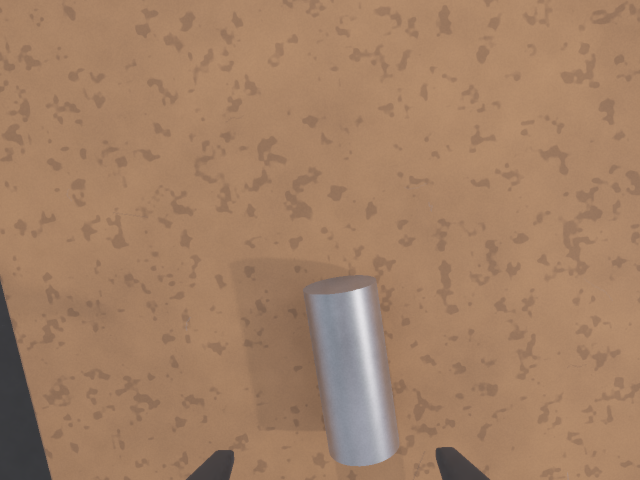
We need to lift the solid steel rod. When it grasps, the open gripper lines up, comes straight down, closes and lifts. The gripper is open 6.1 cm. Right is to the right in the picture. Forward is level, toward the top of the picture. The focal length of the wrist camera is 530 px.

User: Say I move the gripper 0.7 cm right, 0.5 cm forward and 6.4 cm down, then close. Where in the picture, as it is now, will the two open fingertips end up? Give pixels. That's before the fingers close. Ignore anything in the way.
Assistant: (278, 363) and (423, 360)

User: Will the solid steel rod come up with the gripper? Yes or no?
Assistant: No
